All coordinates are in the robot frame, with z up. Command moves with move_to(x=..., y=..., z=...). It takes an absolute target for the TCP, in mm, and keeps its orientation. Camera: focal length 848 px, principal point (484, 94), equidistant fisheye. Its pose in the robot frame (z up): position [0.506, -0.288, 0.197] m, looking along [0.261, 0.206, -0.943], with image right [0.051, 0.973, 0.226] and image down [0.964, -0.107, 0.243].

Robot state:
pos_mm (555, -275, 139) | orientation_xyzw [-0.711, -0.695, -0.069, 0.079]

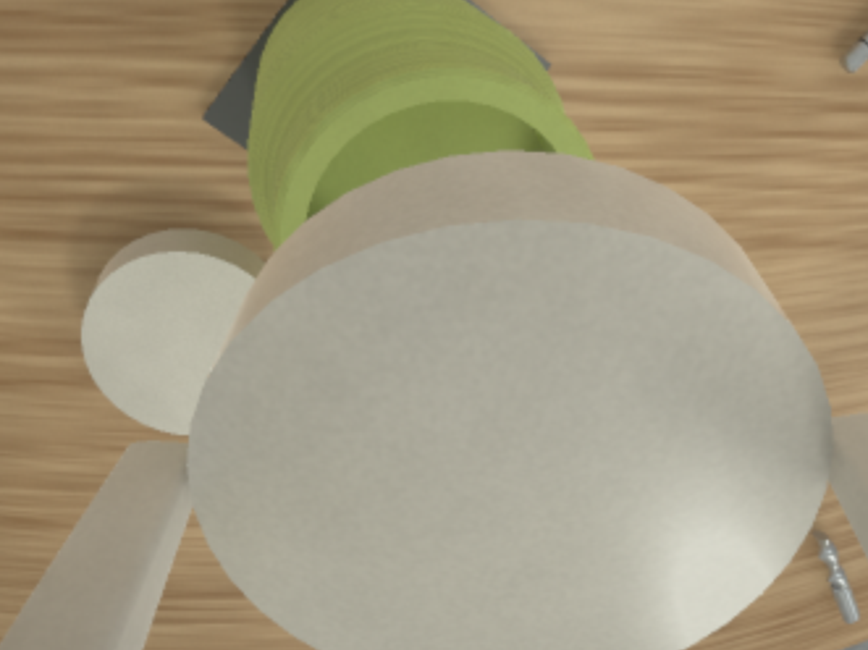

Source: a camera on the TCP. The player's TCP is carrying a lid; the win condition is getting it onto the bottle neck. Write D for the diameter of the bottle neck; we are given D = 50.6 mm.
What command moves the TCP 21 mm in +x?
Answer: move_to(x=576, y=-275, z=139)
